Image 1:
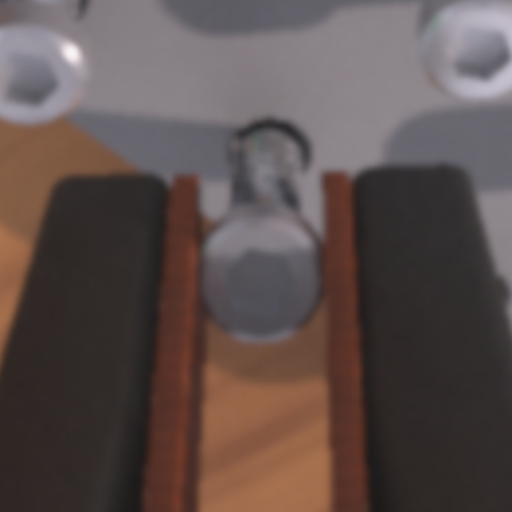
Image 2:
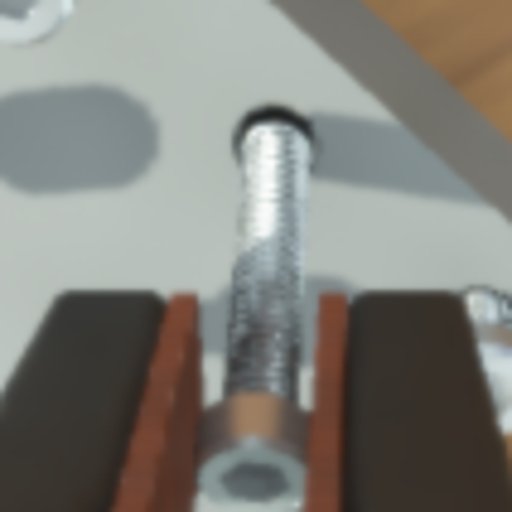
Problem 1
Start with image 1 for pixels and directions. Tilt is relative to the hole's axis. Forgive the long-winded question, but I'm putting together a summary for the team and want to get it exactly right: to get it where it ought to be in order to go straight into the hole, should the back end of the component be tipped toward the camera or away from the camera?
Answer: Away

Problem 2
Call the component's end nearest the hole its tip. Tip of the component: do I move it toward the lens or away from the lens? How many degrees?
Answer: Toward the lens, 20°

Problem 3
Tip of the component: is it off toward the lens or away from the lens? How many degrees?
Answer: Away from the lens, 20°
